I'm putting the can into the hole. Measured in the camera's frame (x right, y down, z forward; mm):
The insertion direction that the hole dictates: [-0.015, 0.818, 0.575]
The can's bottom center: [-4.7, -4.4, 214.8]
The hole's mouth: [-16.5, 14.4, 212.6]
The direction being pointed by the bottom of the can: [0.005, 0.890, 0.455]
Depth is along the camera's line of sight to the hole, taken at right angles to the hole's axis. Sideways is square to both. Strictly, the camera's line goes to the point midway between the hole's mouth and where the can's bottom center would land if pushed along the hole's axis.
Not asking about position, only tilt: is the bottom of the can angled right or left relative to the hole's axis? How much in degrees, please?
1 deg right

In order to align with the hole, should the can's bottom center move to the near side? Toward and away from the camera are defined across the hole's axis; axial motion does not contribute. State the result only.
yes

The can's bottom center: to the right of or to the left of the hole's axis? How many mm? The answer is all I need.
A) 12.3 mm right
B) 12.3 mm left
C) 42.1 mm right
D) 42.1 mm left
A

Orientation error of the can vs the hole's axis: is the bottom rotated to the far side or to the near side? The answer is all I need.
near side
